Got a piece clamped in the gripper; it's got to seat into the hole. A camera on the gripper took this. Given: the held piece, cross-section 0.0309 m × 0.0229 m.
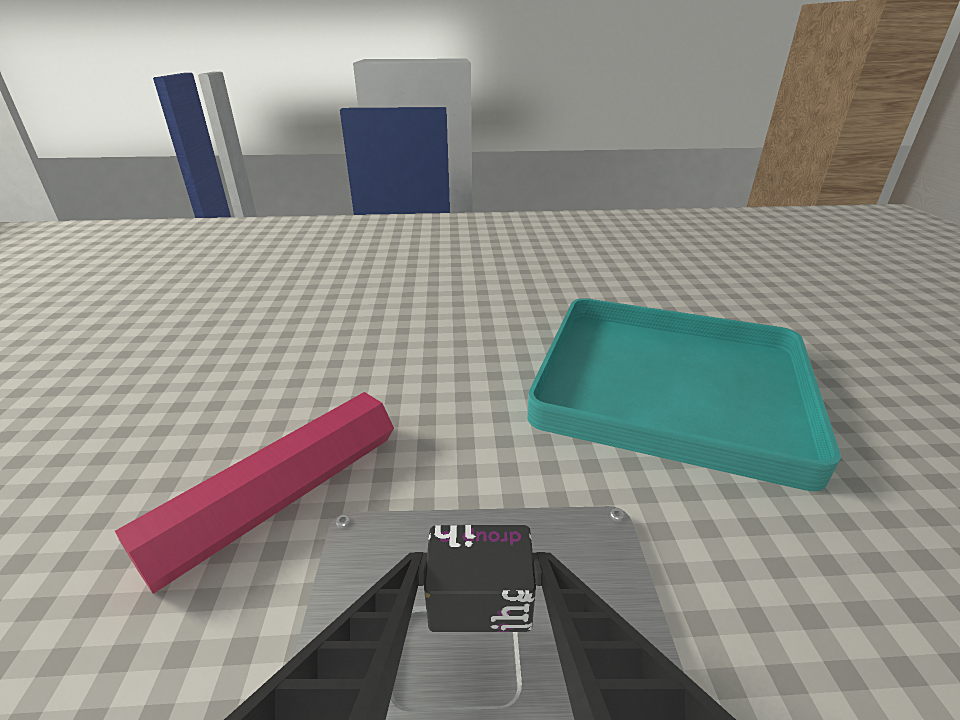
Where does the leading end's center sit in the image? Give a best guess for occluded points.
(480, 596)
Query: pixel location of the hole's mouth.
(455, 653)
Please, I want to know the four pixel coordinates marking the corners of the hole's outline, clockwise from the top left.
(401, 610), (511, 607), (519, 703), (390, 707)
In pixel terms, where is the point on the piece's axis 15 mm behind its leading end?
(480, 567)
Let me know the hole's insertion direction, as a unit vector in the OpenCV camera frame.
[0.00, 0.84, 0.54]
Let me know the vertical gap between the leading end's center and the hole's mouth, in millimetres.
22.7 mm
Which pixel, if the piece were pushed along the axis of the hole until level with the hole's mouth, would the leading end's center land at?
(480, 636)
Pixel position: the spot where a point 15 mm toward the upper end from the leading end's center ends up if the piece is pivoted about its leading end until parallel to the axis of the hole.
(480, 566)
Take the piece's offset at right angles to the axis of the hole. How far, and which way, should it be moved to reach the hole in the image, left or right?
8.3 mm left
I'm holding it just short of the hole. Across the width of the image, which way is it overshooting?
To the right.
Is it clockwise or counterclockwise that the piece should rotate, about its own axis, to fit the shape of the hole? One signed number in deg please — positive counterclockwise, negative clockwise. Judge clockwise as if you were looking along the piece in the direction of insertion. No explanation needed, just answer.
2
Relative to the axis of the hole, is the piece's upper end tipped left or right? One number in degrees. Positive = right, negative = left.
0
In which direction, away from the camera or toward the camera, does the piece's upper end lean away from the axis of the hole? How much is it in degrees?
Toward, 1°
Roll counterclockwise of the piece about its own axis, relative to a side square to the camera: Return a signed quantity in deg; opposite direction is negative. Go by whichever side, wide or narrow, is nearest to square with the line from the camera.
0
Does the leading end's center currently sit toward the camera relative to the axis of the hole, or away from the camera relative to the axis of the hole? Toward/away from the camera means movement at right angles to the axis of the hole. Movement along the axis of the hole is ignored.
Away
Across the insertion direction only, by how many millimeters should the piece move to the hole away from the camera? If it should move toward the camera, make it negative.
-5.0 mm
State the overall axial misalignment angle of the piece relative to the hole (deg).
1°
